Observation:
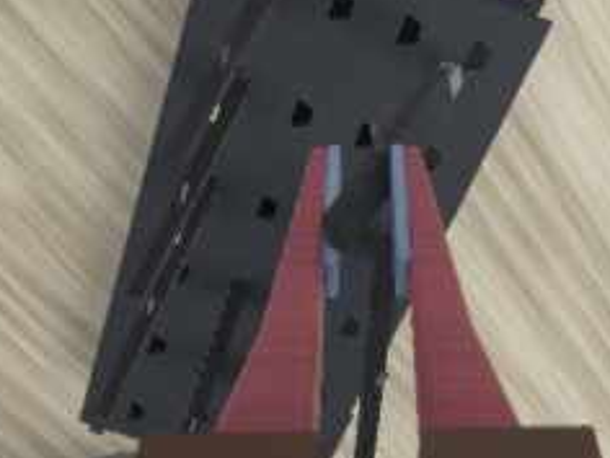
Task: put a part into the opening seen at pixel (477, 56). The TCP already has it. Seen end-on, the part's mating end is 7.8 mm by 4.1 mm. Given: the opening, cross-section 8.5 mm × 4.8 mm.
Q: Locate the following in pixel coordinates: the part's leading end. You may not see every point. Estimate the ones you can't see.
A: (452, 74)

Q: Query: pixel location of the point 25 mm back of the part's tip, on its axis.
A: (431, 103)

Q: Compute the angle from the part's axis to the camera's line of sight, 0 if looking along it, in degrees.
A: 17.5

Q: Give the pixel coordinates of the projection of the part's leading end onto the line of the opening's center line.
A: (478, 62)

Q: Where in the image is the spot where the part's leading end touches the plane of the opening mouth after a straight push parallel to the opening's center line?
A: (452, 69)

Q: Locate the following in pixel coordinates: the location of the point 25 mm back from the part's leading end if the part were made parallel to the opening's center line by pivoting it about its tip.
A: (452, 131)

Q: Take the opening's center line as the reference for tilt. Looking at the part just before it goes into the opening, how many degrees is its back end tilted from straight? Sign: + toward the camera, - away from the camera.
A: +14.4°

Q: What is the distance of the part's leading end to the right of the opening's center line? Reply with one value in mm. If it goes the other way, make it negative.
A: -6.1

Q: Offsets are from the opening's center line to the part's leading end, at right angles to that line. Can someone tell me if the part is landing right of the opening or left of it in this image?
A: It's landing left of it.

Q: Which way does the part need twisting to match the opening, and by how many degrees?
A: Clockwise, 36.9°

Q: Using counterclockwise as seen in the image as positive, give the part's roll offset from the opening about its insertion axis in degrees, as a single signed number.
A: 36.9

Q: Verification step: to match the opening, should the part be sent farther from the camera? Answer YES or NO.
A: NO

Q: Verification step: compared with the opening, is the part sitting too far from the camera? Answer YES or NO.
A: YES

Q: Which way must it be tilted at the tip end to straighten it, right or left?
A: left

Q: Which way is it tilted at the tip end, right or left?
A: right
